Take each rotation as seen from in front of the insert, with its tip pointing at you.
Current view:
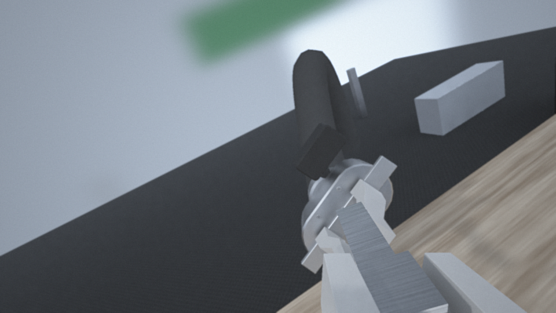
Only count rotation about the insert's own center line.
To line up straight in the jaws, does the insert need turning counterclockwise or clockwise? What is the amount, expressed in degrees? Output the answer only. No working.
24° counterclockwise

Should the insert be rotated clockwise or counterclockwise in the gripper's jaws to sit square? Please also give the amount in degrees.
24° counterclockwise
